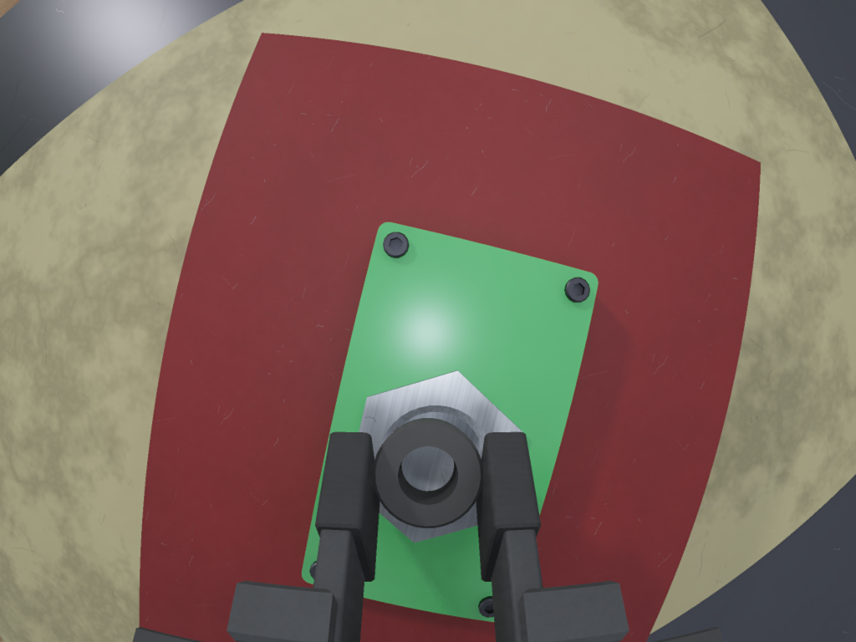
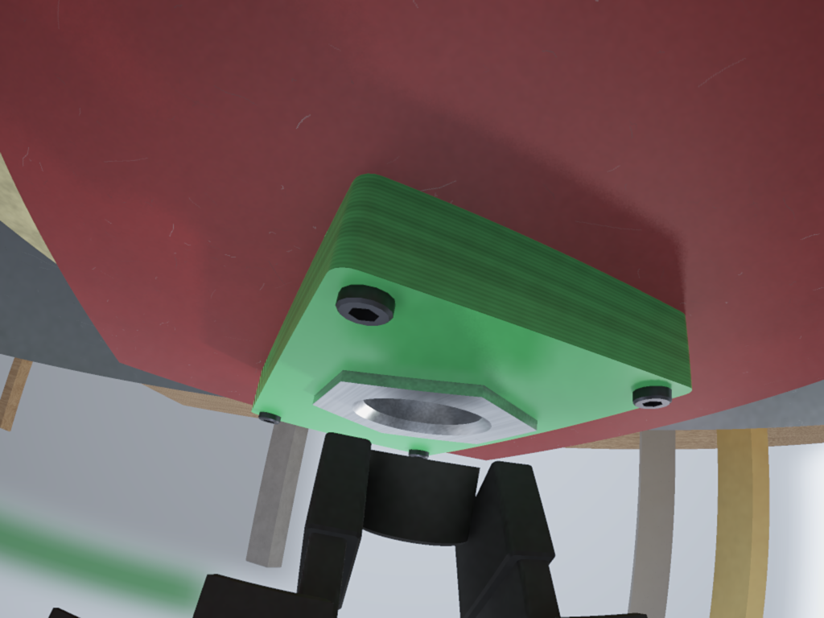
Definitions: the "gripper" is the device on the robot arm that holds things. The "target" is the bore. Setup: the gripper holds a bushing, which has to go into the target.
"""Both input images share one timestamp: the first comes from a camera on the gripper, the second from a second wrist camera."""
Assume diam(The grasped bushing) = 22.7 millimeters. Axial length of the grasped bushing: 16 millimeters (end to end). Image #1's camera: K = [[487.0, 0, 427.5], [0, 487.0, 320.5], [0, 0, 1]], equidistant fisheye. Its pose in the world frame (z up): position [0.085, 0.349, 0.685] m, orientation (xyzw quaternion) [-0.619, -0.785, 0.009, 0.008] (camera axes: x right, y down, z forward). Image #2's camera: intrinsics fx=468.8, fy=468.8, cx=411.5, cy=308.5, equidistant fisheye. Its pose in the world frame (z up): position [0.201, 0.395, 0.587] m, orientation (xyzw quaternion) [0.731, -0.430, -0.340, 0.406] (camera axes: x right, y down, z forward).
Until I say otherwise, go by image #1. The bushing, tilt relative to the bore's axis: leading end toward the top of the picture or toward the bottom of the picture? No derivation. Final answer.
down
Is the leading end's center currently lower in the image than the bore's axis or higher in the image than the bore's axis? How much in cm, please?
higher, 0.09 cm
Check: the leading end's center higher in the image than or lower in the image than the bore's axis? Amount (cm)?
higher, 0.09 cm
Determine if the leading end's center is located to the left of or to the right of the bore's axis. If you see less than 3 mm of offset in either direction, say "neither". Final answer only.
neither
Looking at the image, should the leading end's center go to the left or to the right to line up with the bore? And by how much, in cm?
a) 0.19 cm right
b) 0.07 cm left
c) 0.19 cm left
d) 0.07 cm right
a
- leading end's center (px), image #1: (427, 465)
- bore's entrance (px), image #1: (435, 460)
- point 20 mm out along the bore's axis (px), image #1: (436, 485)
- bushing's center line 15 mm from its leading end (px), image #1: (428, 475)
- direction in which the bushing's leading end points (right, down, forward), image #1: [0.00, 0.16, 0.99]
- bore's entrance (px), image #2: (421, 419)
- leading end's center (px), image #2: (423, 458)
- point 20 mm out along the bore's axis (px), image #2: (406, 517)
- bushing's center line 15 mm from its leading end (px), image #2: (410, 531)
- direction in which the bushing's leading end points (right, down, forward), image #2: [0.17, -0.93, 0.31]
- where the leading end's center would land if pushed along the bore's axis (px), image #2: (429, 421)
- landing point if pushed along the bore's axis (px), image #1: (427, 457)
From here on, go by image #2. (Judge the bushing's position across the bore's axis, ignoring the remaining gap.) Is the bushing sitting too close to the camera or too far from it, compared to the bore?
Too far
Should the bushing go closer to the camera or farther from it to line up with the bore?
Closer
